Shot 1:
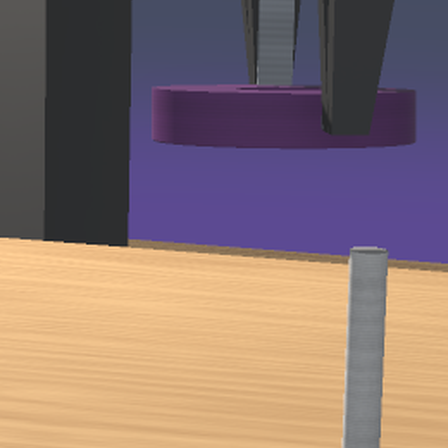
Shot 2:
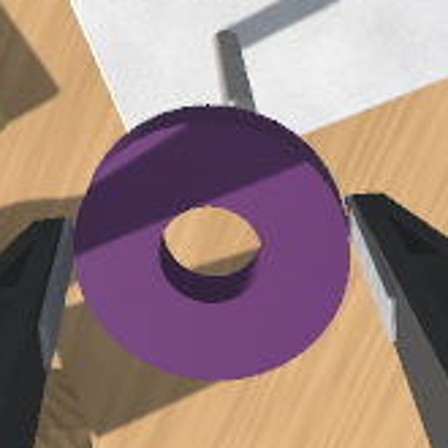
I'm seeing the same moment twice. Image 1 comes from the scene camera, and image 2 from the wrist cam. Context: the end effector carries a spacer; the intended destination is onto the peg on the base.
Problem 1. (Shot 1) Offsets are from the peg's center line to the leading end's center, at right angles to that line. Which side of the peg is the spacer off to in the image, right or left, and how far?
Left, 13.5 mm

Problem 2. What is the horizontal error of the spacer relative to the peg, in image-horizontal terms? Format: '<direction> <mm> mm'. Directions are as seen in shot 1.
left 13.5 mm

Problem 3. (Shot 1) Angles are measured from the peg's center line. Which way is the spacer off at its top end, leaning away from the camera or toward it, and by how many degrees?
Away from the camera, 4.6°

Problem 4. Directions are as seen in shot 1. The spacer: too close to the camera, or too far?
Too far

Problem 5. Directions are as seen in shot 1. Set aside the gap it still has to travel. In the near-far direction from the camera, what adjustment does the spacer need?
Move it nearer the camera.

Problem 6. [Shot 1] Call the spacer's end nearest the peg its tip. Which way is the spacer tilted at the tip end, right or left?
Right

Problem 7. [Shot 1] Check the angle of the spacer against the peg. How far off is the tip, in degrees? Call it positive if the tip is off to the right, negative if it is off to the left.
+2.2°
